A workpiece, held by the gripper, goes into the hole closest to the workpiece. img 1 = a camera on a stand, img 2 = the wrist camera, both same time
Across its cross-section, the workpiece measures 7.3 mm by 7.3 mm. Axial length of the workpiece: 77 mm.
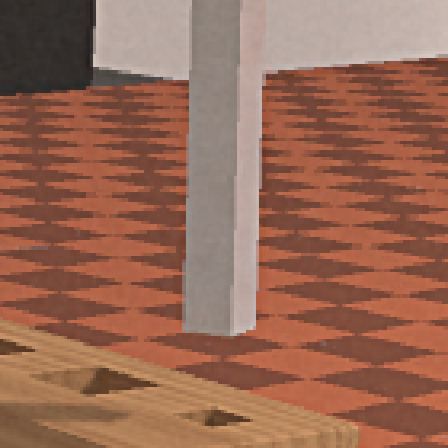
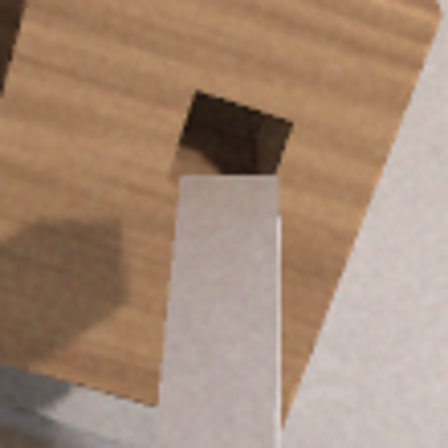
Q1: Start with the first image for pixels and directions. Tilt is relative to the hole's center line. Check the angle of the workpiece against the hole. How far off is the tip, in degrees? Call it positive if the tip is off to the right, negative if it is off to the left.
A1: +2°

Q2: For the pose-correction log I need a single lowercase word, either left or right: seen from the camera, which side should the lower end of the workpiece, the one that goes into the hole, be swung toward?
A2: left

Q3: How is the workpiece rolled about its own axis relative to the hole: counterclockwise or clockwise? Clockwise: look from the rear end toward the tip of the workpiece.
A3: Counterclockwise

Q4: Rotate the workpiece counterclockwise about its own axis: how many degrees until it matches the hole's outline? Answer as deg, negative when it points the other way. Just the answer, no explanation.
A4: -21
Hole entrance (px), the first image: (213, 417)
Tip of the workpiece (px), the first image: (219, 331)
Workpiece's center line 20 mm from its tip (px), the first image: (223, 186)
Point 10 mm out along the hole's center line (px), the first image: (218, 346)
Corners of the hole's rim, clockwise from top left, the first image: (170, 414), (215, 408), (256, 420), (211, 427)
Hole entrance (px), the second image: (229, 152)
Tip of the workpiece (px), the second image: (232, 217)
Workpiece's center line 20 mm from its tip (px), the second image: (225, 346)
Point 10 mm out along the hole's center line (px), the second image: (231, 204)
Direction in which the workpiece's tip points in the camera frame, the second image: [-0.04, -0.62, 0.79]
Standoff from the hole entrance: 12.2 mm
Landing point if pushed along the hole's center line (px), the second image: (229, 153)
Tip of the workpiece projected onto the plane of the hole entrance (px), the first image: (213, 417)

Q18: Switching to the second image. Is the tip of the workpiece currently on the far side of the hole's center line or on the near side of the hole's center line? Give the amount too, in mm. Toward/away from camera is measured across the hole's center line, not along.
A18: 0.1 mm to the far side

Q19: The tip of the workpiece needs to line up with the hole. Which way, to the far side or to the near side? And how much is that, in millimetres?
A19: 0.1 mm to the near side

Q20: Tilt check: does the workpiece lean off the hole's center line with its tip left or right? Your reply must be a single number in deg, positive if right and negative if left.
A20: 2

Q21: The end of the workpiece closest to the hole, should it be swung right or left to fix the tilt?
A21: It should be swung left.
